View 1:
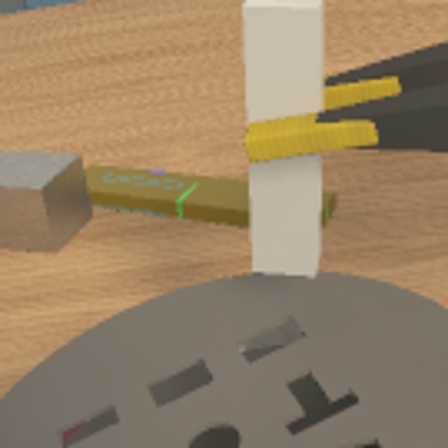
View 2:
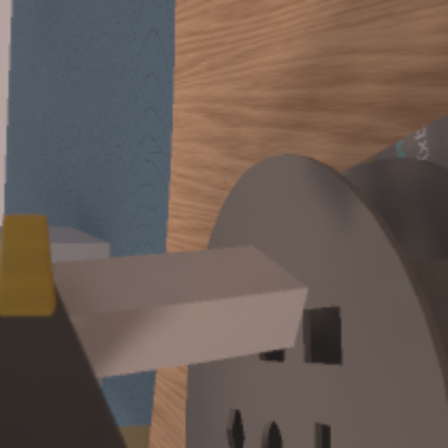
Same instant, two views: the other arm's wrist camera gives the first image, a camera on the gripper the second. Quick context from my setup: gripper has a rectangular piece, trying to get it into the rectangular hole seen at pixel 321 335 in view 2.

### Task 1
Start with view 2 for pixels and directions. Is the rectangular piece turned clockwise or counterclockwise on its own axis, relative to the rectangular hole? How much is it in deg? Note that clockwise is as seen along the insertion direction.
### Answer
Clockwise, 32 deg

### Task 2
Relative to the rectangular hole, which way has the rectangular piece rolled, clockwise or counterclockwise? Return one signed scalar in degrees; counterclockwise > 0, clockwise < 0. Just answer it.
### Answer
-32

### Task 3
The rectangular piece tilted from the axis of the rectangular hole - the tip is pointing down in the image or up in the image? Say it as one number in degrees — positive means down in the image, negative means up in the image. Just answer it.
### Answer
-5

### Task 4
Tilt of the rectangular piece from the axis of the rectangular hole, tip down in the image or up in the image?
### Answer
Up

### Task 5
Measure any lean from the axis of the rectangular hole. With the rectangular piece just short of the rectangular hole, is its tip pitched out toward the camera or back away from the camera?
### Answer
Back away from the camera

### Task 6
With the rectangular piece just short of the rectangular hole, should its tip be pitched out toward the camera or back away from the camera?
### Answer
Out toward the camera

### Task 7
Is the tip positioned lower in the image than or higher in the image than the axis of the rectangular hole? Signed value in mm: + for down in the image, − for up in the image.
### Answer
-9

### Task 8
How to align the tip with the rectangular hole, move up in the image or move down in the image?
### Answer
Down

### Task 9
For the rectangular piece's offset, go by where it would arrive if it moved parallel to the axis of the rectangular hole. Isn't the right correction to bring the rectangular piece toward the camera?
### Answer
No

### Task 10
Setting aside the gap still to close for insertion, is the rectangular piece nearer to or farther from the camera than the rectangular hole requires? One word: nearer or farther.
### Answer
nearer

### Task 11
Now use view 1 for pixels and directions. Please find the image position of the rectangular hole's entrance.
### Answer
(270, 339)

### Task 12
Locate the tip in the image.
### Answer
(286, 265)

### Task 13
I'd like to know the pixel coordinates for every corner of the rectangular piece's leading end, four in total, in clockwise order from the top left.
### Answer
(262, 254), (315, 258), (312, 277), (257, 273)

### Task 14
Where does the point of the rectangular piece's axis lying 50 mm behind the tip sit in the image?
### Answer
(285, 113)

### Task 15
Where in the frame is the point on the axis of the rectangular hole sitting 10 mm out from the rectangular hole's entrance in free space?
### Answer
(261, 313)

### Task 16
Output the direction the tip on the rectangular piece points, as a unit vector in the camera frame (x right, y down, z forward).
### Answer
[0.03, 0.75, 0.66]

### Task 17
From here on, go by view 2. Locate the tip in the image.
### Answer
(278, 293)

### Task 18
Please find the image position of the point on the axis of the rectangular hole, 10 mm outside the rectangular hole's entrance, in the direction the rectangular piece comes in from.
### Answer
(279, 338)

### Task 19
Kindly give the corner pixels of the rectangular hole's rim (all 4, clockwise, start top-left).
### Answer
(302, 309), (340, 305), (342, 365), (303, 362)

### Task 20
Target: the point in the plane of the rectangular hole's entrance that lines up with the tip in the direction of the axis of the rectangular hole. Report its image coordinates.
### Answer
(348, 290)

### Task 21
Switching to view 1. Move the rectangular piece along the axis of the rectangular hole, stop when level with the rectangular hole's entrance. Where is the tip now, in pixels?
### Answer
(298, 305)
